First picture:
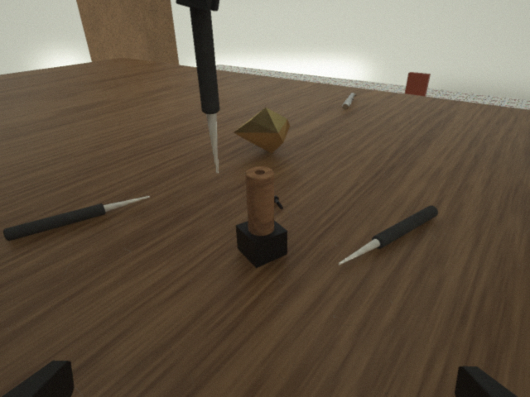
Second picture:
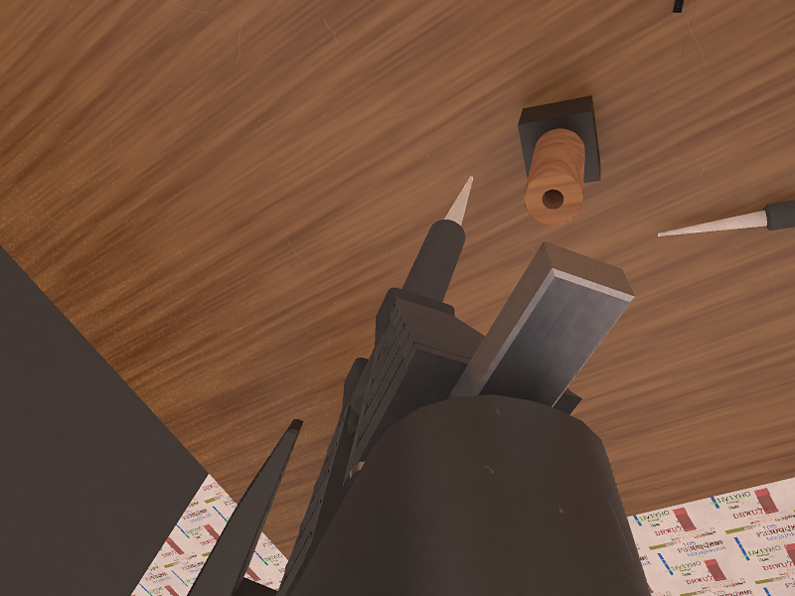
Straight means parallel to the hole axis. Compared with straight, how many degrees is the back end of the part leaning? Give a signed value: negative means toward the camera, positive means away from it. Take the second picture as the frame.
+2°

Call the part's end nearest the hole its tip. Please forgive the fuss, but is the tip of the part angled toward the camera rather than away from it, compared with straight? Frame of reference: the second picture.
Yes

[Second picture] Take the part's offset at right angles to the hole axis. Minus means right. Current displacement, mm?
24.6 mm

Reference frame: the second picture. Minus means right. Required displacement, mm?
-24.6 mm

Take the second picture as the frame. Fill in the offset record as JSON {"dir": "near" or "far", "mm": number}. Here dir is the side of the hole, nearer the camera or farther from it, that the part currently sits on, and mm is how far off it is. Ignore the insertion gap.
{"dir": "near", "mm": 1.0}

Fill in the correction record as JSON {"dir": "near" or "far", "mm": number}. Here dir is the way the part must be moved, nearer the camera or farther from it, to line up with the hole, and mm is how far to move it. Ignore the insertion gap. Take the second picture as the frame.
{"dir": "far", "mm": 1.0}
